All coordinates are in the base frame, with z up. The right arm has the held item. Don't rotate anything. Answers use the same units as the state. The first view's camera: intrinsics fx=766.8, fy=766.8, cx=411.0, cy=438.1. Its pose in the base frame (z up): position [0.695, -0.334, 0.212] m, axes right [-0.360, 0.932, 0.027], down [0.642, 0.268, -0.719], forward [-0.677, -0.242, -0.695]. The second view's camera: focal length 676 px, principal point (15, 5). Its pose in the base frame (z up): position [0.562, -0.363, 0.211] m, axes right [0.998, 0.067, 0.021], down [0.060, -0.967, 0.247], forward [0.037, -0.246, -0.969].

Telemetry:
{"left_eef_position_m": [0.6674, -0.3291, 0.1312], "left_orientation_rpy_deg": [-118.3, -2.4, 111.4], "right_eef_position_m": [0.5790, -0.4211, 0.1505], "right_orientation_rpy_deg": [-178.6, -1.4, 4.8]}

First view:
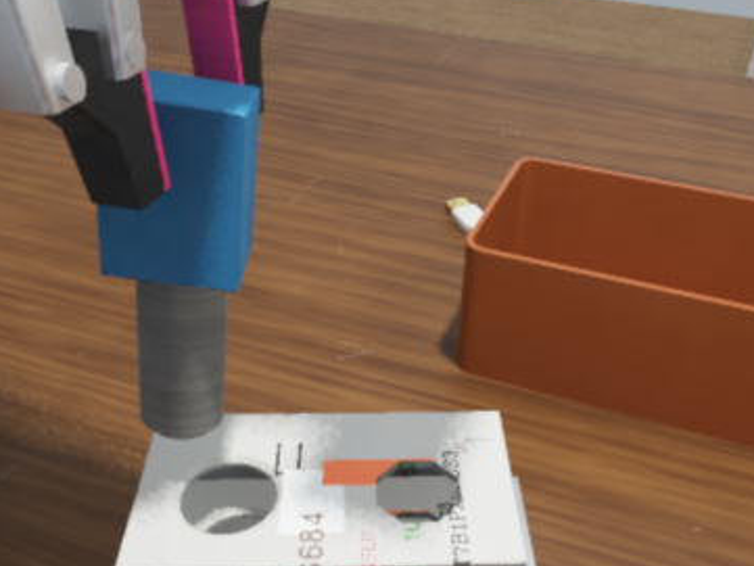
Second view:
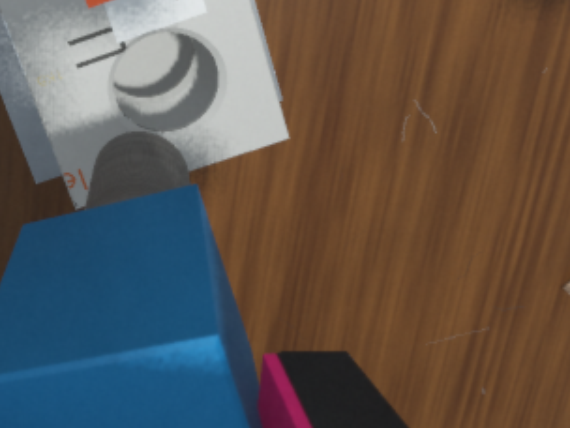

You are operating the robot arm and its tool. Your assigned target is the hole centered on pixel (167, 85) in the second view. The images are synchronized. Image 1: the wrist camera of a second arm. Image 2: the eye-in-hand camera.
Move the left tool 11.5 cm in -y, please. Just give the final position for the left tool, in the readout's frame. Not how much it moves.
[0.6674, -0.4441, 0.1312]

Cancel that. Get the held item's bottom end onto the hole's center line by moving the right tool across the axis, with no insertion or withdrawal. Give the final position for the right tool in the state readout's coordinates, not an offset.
[0.5854, -0.4073, 0.1505]
